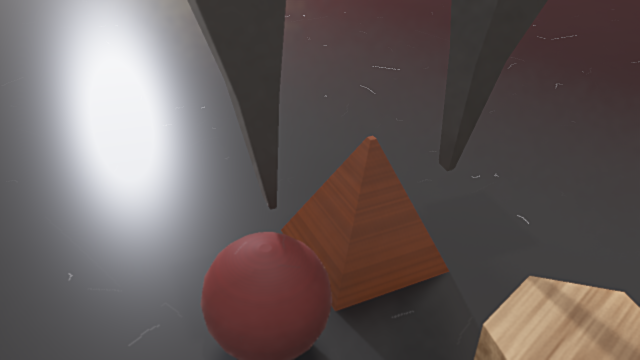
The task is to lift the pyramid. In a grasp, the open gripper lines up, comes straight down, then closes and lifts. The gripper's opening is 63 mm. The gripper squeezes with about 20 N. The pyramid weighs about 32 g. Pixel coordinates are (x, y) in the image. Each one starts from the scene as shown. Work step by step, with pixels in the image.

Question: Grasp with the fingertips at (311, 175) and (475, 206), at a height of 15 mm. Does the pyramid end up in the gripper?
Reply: Way in: clear.
The fingers overlap it by 10 mm from their tips.
They meet a corner or a slope.
That's too steep for friction to hold.
Answer: No.

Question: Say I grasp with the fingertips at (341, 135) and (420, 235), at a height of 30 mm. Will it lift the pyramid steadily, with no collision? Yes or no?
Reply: Way in: clear.
The fingers overlap it by 18 mm from their tips.
Width at the pads: 18 mm
Once gripped, the pads press on it about 25° from head-on.
Weight: about 32 g
Center of mass: (364, 223), 3 mm horizontally from the middle of where it's gripped
The pads can hold that.
Answer: Yes
